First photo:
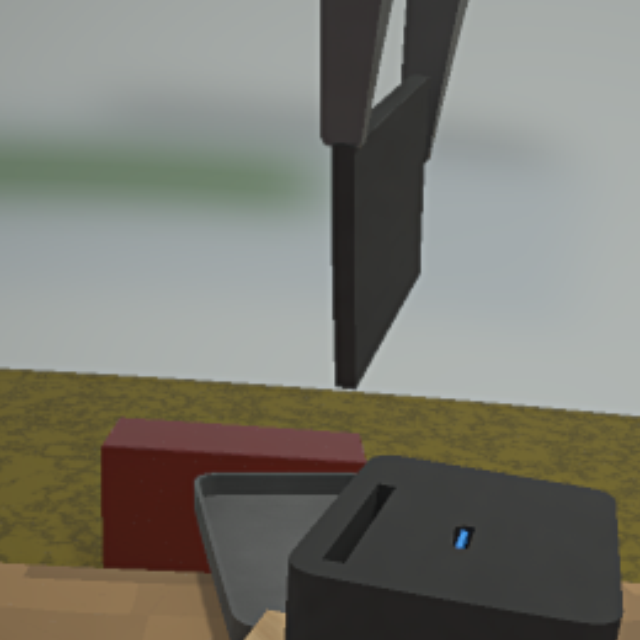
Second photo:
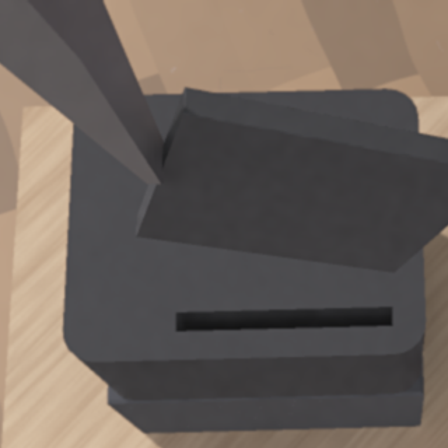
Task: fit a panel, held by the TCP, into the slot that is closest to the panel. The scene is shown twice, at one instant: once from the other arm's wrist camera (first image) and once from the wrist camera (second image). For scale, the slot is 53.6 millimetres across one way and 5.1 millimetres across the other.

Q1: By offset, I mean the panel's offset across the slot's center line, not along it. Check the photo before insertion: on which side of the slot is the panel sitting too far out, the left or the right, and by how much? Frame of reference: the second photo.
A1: The right, 2 mm
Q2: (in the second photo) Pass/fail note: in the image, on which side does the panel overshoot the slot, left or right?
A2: Right
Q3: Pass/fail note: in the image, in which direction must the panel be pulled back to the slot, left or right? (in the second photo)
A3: Left
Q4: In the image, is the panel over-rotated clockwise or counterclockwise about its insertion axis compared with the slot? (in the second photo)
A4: clockwise
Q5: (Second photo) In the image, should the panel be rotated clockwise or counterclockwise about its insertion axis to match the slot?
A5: counterclockwise
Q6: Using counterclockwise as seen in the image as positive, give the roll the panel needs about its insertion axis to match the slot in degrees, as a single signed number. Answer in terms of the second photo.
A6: 2
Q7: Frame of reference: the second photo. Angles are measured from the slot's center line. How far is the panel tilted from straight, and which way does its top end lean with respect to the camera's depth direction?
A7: 8 degrees, top end toward the camera
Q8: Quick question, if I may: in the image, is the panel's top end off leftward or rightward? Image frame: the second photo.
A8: It is off 20° rightward.
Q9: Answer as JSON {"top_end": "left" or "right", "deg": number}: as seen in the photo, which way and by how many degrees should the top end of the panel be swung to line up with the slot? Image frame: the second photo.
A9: {"top_end": "left", "deg": 20}
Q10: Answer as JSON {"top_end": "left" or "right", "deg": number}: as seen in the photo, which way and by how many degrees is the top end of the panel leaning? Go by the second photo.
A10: {"top_end": "right", "deg": 20}
